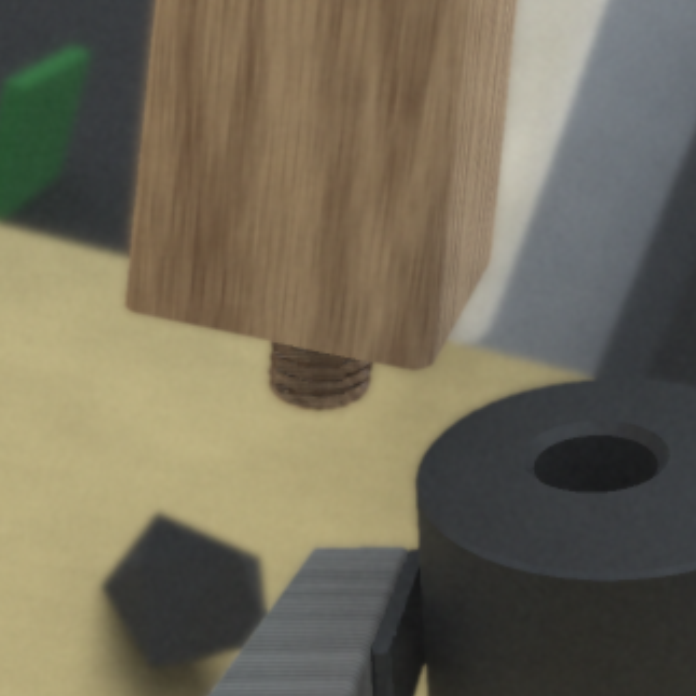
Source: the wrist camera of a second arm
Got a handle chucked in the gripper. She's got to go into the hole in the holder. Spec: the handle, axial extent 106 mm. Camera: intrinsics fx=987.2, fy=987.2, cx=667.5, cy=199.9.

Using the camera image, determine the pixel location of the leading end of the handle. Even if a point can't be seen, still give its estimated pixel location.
(319, 385)

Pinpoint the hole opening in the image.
(596, 453)

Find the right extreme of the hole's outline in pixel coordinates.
(656, 447)

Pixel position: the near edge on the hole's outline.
(606, 485)

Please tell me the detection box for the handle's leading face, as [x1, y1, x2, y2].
[268, 360, 368, 412]

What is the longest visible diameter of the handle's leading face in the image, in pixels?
101 px

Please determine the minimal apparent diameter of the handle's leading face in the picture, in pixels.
52 px

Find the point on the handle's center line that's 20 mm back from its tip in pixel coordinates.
(338, 202)

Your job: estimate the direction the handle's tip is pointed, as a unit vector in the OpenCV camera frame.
[-0.20, 0.92, 0.33]

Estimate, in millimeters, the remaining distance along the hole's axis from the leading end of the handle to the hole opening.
1.1 mm

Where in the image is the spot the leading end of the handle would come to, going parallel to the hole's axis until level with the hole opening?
(320, 395)

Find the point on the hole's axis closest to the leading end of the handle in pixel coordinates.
(595, 442)

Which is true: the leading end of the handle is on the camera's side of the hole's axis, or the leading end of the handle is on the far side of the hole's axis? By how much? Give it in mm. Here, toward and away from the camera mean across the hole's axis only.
Far side, 17.6 mm

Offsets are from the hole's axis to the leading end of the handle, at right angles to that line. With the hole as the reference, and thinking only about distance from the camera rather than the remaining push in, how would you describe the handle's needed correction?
Closer to the camera

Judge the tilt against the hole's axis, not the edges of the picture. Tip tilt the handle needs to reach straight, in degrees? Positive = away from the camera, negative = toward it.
-8.2°

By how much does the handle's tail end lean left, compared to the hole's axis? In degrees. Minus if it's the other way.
-9.5

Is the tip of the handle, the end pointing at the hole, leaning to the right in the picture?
No

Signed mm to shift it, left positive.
-25.2 mm
